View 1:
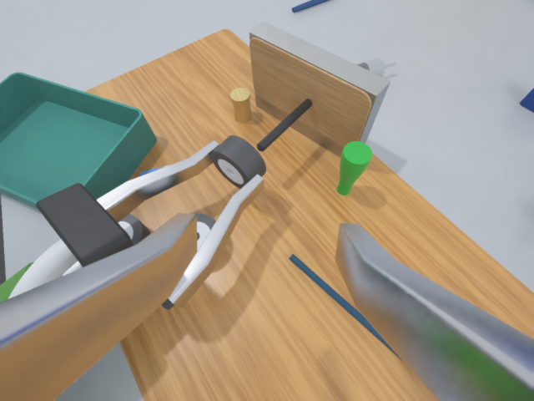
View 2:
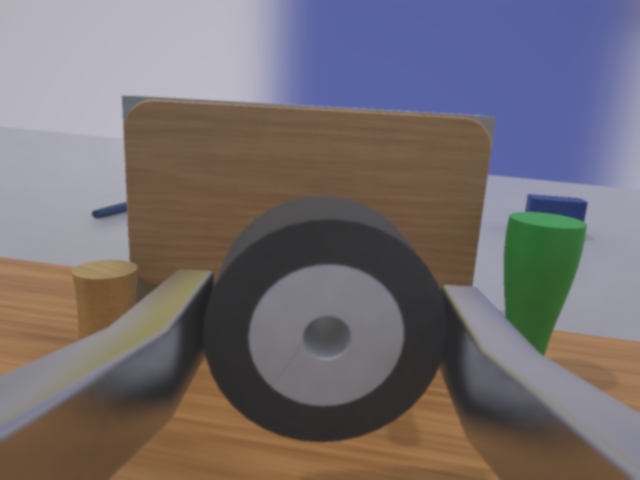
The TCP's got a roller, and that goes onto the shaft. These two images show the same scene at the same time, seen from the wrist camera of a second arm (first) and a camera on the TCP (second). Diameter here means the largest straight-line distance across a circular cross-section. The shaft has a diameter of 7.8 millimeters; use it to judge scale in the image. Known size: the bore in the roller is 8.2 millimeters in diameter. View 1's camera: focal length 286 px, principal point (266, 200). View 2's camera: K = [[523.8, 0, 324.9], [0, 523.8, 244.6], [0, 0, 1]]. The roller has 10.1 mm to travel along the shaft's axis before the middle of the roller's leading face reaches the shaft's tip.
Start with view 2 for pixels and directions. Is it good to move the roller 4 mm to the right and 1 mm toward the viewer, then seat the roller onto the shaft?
Not yet. Swing the roller's rear end 3 degrees to the left, pivoting on its leading end. Then make that move, and slide it straight on.
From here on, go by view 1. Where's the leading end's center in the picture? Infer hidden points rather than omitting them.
(246, 155)
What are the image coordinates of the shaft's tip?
(258, 149)
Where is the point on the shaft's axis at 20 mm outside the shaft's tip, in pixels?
(241, 164)
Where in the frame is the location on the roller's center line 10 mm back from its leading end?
(238, 163)
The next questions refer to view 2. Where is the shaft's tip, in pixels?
(338, 273)
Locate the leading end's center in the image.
(320, 294)
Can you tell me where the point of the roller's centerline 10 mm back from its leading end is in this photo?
(323, 314)
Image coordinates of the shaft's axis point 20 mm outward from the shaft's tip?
(343, 308)
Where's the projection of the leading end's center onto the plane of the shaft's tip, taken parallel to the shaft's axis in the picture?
(320, 278)
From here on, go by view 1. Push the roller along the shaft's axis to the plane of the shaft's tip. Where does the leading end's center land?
(255, 147)
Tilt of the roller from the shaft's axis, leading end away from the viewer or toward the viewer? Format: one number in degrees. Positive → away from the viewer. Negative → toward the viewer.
+1
